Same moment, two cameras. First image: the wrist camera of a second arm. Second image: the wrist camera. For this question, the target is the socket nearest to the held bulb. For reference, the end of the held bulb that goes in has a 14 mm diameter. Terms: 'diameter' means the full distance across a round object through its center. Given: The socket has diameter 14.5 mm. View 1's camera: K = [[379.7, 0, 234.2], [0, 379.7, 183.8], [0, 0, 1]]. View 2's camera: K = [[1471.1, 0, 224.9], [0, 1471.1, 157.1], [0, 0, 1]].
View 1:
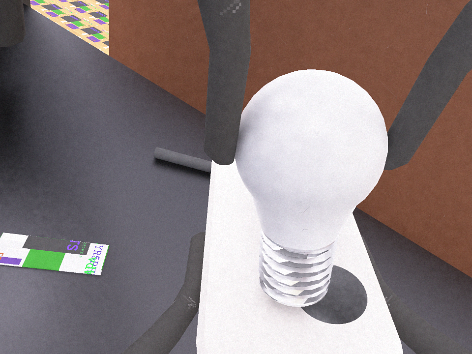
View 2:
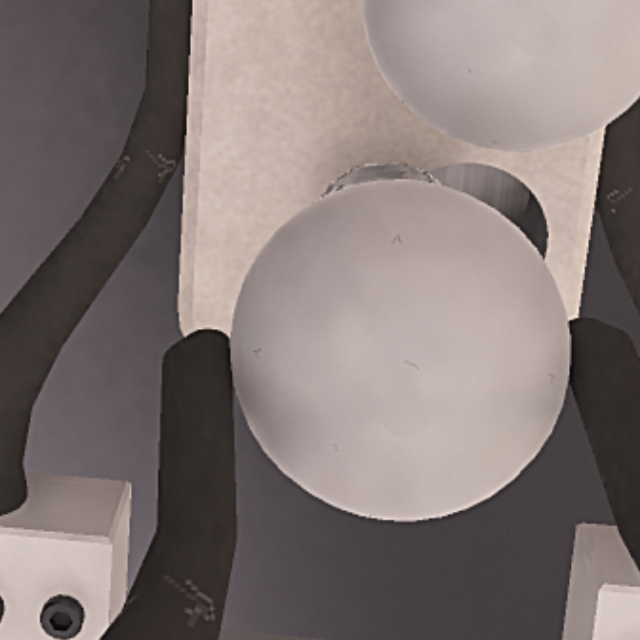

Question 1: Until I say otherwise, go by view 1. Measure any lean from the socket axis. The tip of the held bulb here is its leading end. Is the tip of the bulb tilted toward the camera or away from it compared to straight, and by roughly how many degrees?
Toward the camera, 6°
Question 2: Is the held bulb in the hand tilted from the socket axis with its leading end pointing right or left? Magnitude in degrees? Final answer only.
Right, 2°
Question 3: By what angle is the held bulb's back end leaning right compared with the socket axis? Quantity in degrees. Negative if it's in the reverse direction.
-2
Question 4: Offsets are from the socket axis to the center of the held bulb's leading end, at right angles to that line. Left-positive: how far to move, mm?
-7.2 mm
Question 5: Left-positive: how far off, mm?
7.2 mm
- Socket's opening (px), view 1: [329, 291]
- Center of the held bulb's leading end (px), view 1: [293, 281]
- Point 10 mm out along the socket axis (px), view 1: [337, 257]
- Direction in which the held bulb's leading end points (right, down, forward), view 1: [0.00, 0.86, 0.51]
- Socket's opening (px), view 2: [466, 239]
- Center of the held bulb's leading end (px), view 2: [385, 234]
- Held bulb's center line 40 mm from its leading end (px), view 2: [404, 409]
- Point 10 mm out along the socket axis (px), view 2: [475, 283]
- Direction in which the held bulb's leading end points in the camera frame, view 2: [0.08, -0.22, 0.97]
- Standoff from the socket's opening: 2.3 mm
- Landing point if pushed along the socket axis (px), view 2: [385, 224]
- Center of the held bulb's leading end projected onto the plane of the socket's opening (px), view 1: [292, 288]
